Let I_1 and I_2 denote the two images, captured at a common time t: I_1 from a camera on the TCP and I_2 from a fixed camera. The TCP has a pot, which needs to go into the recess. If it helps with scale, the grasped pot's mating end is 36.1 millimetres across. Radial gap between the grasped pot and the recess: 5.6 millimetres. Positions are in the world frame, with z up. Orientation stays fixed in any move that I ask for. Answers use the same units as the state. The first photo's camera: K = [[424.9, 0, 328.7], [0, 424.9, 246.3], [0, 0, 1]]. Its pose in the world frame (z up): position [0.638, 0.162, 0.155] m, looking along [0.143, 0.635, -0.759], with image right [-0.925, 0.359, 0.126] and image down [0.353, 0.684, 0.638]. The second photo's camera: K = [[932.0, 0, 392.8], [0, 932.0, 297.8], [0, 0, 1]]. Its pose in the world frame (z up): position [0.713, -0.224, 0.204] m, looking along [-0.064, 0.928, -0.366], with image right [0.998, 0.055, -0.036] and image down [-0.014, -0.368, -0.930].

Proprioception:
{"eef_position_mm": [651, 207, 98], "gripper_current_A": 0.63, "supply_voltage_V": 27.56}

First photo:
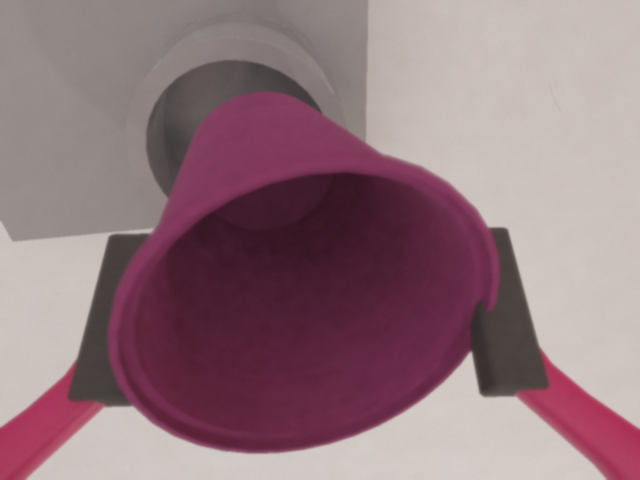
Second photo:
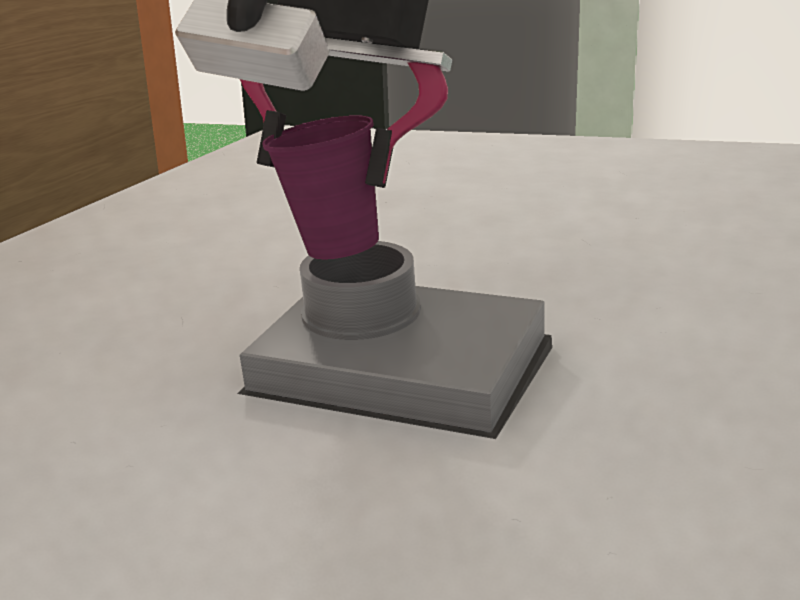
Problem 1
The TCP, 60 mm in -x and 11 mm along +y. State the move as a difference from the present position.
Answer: [-60, 11, 0]
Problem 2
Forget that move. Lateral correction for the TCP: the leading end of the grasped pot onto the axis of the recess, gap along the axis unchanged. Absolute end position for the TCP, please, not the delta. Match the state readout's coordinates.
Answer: [657, 205, 98]
